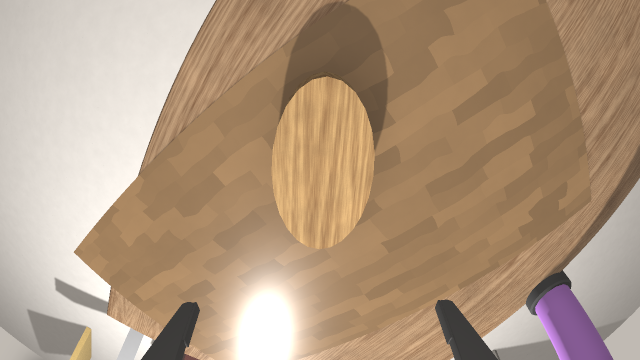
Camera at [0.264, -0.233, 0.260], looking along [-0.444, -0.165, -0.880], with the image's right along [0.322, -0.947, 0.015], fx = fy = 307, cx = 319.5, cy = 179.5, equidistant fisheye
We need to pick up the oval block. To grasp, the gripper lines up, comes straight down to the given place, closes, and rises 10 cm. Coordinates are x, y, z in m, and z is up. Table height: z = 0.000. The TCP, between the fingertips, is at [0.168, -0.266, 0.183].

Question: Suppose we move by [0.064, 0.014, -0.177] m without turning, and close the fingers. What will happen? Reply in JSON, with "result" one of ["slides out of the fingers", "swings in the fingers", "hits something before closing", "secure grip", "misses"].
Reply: {"result": "slides out of the fingers"}
